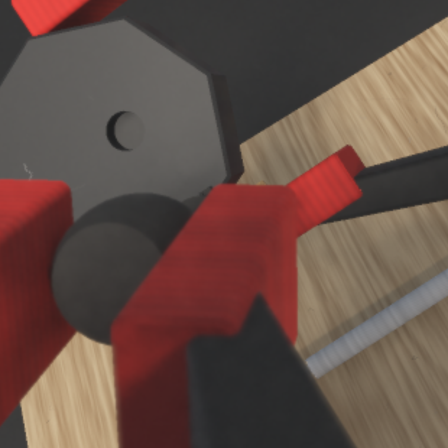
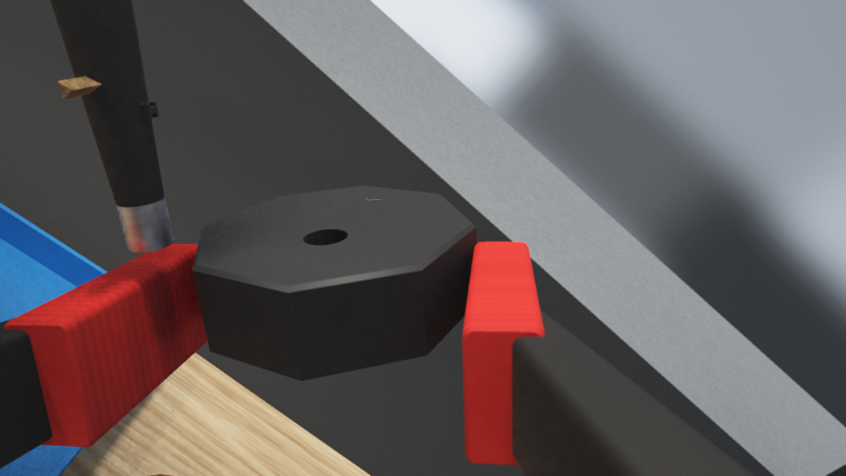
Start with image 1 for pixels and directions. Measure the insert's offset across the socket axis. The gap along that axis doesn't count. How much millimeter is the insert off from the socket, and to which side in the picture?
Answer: 24.2 mm to the right
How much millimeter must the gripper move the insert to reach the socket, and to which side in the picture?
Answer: 24.2 mm to the left
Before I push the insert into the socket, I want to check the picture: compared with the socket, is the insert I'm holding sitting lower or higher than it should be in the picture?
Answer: lower
